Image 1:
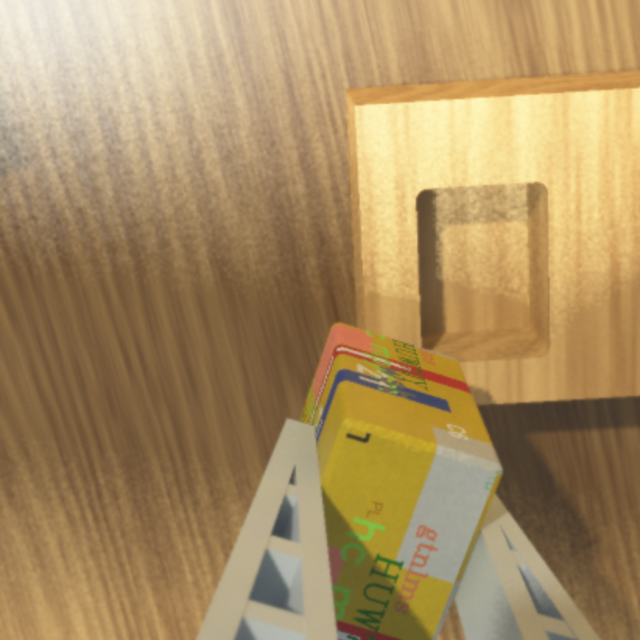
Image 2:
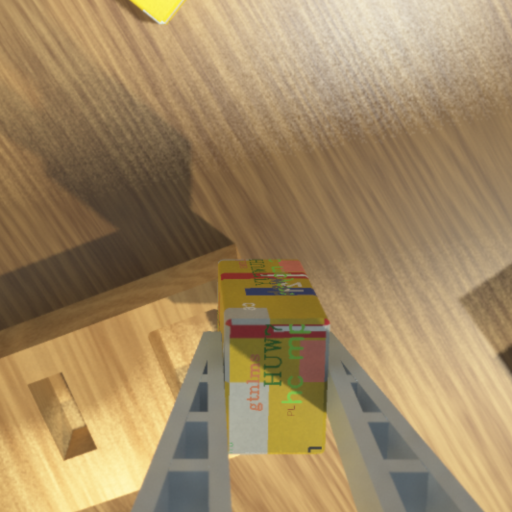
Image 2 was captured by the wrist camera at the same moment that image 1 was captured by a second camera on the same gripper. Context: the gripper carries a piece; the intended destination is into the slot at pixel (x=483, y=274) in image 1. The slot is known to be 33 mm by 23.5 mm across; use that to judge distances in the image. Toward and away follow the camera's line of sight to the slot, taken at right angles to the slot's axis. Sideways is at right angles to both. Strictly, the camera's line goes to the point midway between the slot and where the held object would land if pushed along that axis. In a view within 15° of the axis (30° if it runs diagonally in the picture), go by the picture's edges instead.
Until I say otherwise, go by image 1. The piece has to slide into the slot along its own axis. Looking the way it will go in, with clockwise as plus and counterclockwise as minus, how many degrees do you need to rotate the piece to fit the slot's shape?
-21°
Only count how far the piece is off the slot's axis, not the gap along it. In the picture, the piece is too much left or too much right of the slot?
Too much left
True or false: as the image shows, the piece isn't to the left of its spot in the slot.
False
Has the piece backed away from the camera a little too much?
Yes
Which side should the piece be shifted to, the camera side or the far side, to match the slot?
The camera side, 10.1 mm.
